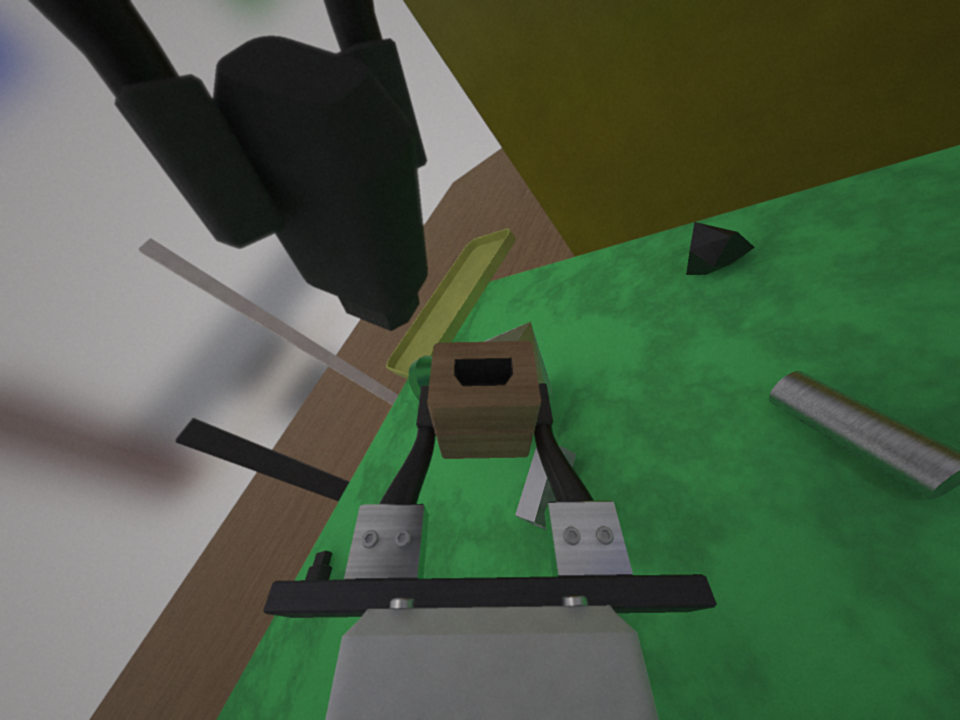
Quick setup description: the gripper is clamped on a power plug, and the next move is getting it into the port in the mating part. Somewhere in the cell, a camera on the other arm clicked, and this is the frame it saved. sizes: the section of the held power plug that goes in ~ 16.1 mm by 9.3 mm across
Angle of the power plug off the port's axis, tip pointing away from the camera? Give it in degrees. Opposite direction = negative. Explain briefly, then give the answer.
If it were straight, the power plug would be seen about 51° from end-on
It's seen about 36° from end-on
Its tail end leans 51 - 36 = 15° toward the camera, so its tip points away from the camera
=> 15

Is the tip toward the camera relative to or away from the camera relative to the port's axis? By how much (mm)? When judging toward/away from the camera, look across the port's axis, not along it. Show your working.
Tip at (379, 307), port at (483, 371)
Gap along the axis ≈ 22.2 mm
Pushed straight in, it lands at (399, 366)
Its miss has a component of 19.9 px away from the camera
Scale that way ≈ 2.79 px/mm
Offset = 19.9 / 2.79 = 7.1 mm
=> away, 7.1 mm

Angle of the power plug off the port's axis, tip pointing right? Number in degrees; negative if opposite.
-2

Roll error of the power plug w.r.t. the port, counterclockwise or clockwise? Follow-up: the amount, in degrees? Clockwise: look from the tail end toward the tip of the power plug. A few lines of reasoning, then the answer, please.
Across its tip, its midline runs from (368, 322) to (389, 292)
Matched to the port, that would run from (376, 324) to (381, 290)
So it's rolled about 22° clockwise
=> clockwise, 22°
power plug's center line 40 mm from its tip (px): (312, 120)
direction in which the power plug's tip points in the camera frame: [-0.07, 0.42, 0.90]
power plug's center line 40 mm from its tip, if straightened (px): (304, 86)
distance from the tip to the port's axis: 23.8 mm
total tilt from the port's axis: 15°
